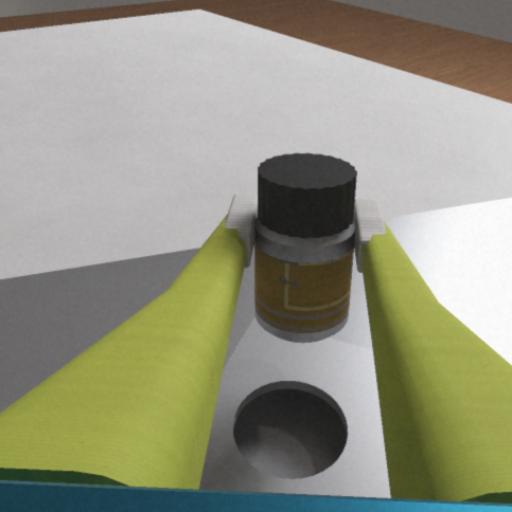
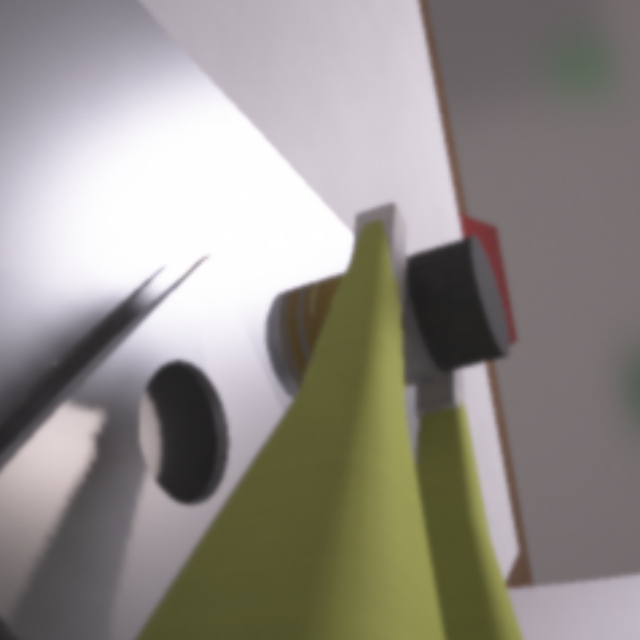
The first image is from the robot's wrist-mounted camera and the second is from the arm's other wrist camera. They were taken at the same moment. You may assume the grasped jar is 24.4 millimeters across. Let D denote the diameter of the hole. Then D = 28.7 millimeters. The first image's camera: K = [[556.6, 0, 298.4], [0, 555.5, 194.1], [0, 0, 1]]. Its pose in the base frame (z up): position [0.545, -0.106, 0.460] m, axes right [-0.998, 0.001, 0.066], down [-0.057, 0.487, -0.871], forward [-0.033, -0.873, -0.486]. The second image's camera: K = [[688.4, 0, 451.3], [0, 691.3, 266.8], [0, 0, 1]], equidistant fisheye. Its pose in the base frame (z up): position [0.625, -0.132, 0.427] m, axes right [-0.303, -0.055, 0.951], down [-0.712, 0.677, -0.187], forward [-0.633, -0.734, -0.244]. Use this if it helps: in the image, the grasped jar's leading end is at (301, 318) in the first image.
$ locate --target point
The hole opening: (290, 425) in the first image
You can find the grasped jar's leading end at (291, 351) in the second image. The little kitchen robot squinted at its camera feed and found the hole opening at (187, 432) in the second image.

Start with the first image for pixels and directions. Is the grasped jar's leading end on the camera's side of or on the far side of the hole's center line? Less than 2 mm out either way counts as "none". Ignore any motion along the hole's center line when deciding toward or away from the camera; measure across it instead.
Far side
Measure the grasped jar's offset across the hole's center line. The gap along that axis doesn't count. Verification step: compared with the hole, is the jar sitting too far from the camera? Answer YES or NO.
YES
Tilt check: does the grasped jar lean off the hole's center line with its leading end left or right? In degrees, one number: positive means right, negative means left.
2
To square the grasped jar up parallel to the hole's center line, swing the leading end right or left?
Left
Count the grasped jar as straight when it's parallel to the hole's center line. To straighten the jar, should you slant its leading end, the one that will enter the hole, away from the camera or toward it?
away
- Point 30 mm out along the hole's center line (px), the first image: (298, 335)
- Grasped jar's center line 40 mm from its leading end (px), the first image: (306, 176)
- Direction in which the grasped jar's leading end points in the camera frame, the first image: [-0.03, 0.92, 0.40]
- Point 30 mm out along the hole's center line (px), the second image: (322, 418)
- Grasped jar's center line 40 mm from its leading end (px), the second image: (481, 298)
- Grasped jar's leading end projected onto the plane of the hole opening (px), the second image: (217, 363)
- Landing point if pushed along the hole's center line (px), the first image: (296, 368)
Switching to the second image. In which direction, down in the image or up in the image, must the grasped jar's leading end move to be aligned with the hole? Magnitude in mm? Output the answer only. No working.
Down, 13 mm
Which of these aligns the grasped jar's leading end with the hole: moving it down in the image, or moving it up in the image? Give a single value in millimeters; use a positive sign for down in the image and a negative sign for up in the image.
13
